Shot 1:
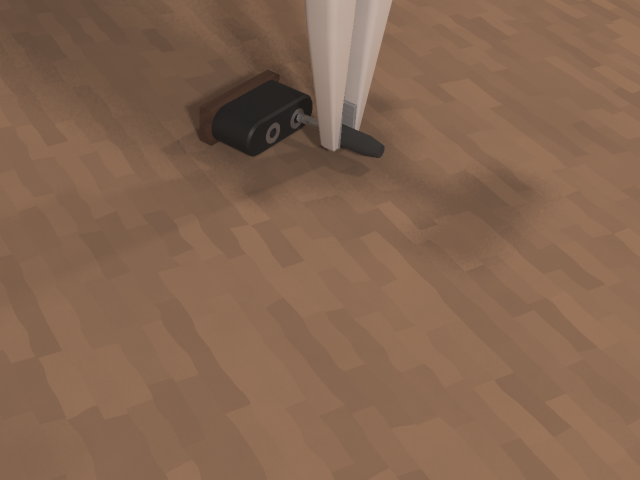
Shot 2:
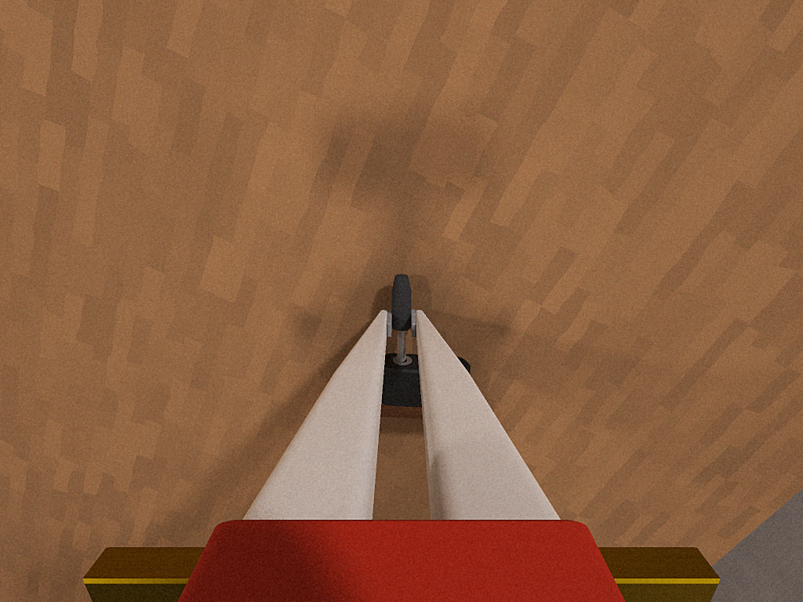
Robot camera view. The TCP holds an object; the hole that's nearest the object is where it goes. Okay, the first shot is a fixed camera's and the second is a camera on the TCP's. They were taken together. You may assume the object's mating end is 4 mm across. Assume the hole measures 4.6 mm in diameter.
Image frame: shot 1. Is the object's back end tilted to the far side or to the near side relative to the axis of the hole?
far side

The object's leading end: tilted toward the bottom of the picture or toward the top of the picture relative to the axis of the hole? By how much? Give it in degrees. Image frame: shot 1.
0.8 degrees down
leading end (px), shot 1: (298, 116)
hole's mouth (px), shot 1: (297, 118)
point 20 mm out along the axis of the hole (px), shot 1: (333, 134)
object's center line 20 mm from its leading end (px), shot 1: (335, 132)
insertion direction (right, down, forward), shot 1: [-0.80, -0.41, 0.44]
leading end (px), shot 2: (401, 360)
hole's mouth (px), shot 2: (402, 360)
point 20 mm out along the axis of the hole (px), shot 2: (404, 323)
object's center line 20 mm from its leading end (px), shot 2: (401, 323)
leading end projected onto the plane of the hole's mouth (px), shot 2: (401, 361)
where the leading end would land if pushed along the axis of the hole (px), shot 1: (297, 116)
